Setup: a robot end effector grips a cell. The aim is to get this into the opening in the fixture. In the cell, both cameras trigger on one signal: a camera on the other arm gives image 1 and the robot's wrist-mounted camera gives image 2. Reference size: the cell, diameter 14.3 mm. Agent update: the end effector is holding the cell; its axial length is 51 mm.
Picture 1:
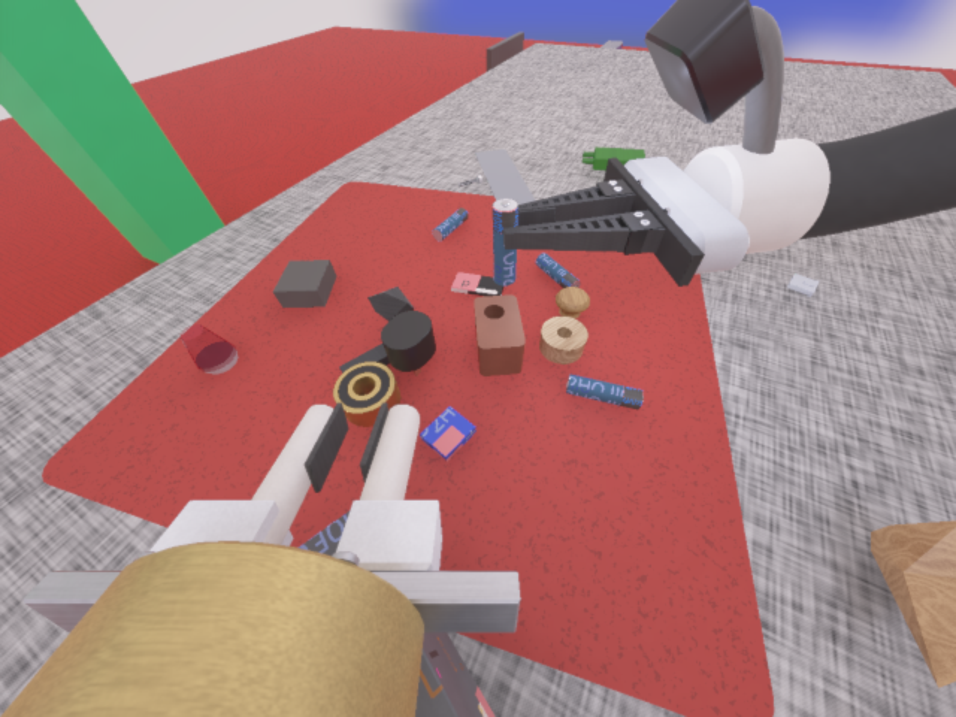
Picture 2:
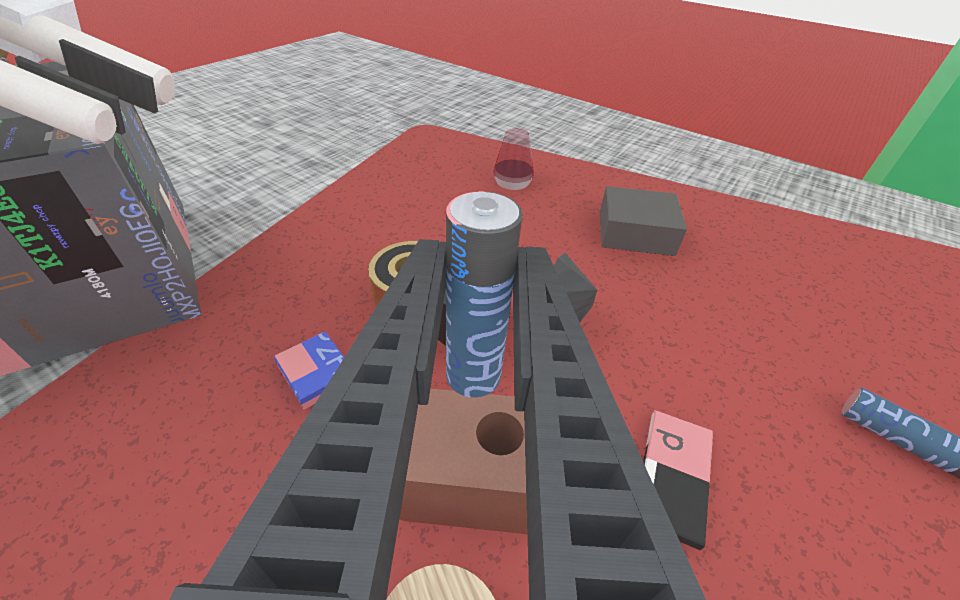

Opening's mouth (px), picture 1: (494, 311)
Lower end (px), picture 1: (504, 279)
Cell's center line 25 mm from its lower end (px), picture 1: (505, 245)
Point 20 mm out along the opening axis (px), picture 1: (494, 291)
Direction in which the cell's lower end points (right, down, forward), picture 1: [0.05, 0.63, 0.78]
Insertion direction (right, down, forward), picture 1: [0.03, 0.62, 0.79]
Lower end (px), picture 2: (473, 375)
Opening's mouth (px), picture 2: (499, 432)
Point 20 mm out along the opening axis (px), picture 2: (504, 398)
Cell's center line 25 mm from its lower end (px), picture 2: (478, 306)
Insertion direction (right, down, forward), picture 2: [-0.03, 0.72, 0.70]
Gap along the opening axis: 38 mm
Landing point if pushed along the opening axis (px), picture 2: (470, 446)
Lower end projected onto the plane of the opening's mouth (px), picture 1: (503, 319)
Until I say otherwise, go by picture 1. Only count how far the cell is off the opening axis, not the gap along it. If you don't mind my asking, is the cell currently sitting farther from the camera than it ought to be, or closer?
closer
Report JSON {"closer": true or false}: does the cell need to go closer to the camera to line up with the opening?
{"closer": false}
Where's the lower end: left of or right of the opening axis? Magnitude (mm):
7 mm right
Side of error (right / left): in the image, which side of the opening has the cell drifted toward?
Right
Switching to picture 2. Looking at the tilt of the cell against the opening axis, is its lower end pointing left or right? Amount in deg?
1° left
